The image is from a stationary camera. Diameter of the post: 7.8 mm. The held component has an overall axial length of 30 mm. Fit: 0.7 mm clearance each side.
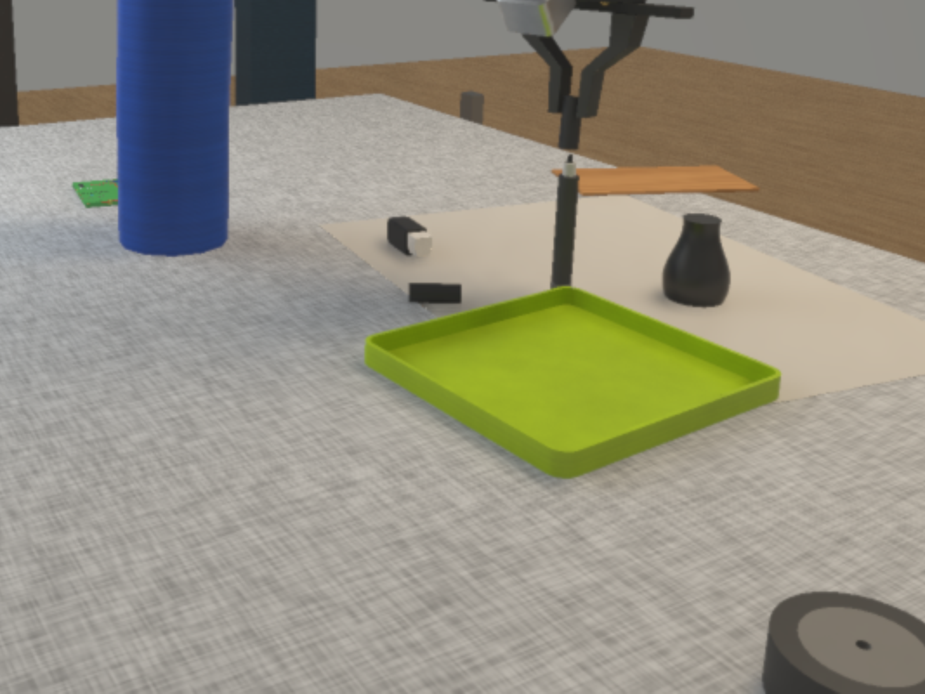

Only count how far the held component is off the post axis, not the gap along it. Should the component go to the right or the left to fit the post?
It should go to the right.
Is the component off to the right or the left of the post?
It's off to the left.
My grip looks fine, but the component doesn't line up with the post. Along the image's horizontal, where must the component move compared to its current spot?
To the right of it.
